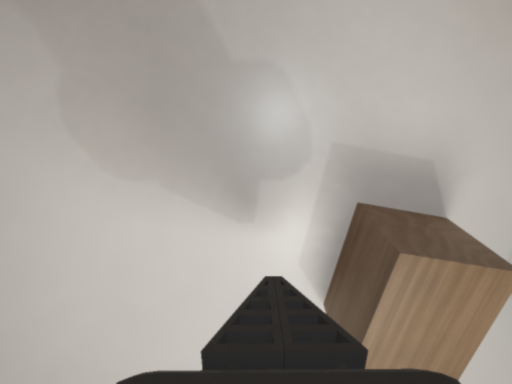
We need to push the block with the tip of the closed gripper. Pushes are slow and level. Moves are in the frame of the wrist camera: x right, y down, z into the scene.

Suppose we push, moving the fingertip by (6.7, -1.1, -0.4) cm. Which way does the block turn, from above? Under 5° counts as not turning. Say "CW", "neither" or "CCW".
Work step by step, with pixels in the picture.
The push goes from (273, 286) to (402, 267).
In the picture, it goes mostly right.
The center of mass is at (400, 292). Projected to the push's height, it's at (410, 305).
The push's line passes above the center of mass.
Pushing right, above the center of mass, turns it clockwise.
Answer: CW

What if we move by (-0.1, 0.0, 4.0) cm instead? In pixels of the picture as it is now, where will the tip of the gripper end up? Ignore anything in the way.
(267, 267)
